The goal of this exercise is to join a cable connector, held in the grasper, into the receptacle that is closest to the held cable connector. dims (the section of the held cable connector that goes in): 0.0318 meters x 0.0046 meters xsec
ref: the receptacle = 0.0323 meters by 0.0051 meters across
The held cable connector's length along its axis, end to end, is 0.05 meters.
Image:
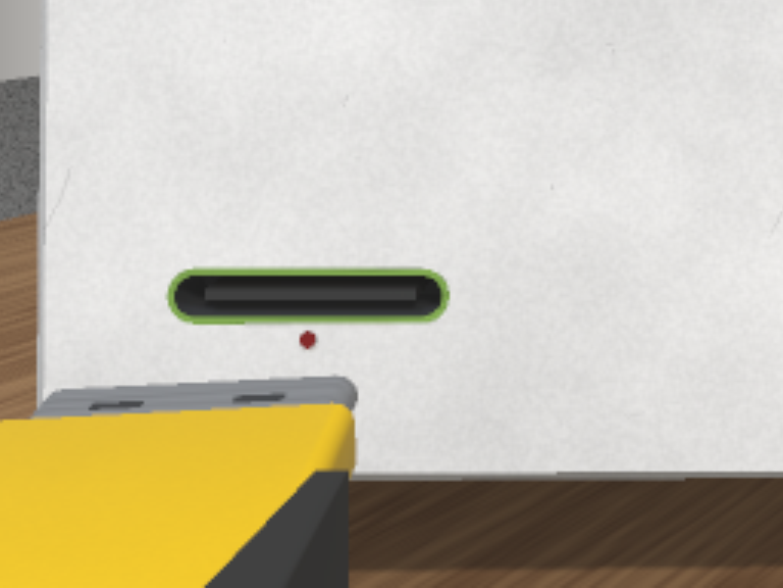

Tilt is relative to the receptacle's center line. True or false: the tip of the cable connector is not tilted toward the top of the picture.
False

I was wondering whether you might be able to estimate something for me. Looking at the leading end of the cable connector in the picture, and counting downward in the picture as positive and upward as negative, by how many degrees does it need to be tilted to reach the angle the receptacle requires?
+7.4°

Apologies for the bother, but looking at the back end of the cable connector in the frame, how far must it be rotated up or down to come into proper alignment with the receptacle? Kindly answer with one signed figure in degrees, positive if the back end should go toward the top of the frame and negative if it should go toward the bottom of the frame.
+7.4°

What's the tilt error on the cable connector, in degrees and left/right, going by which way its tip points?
3.5° left

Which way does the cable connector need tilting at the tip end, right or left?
Right

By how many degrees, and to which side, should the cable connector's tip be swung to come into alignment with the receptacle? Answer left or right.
3.5 degrees, right

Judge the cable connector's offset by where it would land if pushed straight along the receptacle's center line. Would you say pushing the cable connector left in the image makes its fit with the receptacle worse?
Yes

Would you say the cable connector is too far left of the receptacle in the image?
Yes

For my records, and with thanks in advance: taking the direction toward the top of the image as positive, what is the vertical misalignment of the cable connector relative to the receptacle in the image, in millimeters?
-3 mm
